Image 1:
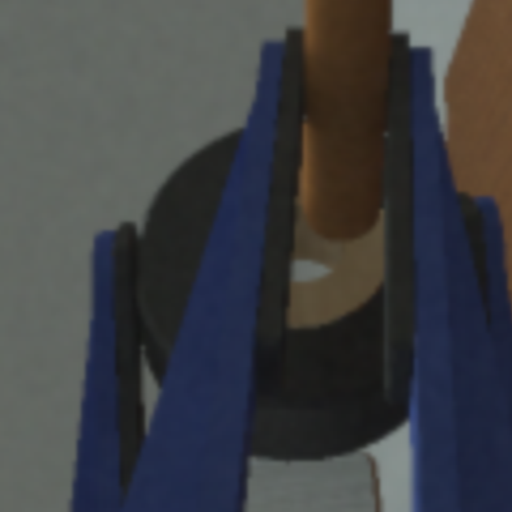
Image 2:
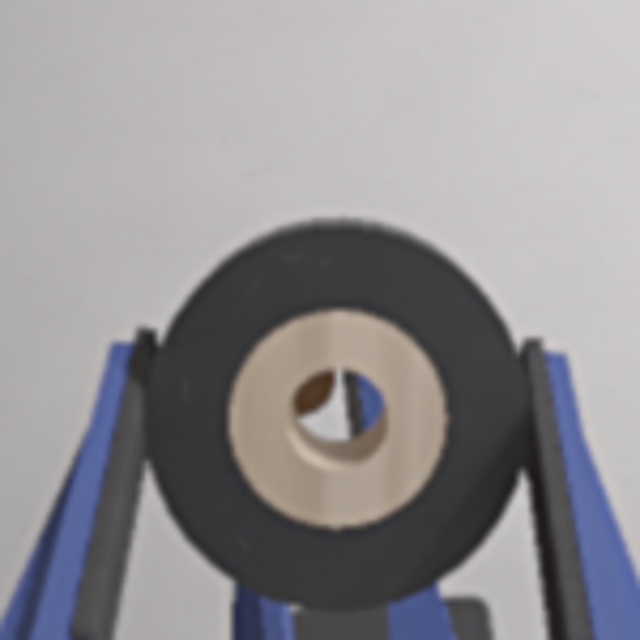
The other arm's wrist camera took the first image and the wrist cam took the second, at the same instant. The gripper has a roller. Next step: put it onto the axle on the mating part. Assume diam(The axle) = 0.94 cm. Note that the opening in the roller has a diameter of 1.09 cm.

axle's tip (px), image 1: (341, 208)
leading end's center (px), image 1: (301, 241)
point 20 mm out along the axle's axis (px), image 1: (338, 307)
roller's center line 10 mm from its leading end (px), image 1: (301, 291)
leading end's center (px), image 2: (338, 393)
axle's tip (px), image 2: (297, 378)
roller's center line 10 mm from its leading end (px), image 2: (337, 416)
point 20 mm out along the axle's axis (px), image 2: (289, 423)
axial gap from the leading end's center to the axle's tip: 5.2 mm
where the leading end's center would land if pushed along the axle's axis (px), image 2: (338, 383)
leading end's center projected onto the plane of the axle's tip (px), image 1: (301, 214)
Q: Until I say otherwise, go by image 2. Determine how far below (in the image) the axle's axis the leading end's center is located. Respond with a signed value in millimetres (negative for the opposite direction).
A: 0.5
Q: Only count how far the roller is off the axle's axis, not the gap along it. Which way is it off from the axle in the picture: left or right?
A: Right
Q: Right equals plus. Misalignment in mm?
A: 4.9 mm
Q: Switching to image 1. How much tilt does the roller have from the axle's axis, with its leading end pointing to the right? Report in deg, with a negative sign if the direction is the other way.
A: 0
